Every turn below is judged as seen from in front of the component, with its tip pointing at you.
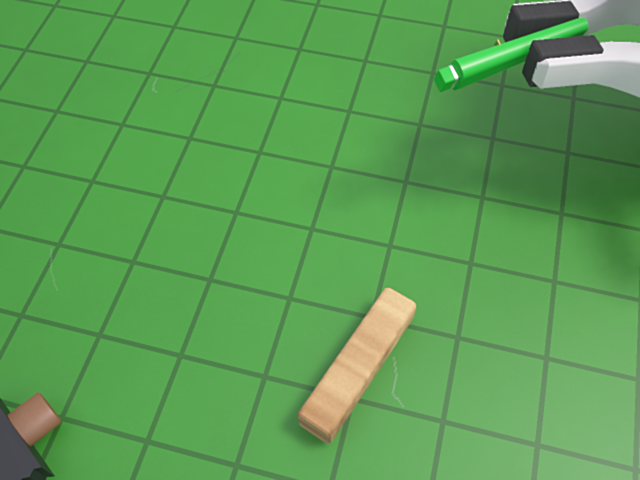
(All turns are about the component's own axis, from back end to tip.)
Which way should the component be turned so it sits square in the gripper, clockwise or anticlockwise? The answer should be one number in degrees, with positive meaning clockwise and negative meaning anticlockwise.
-25.1
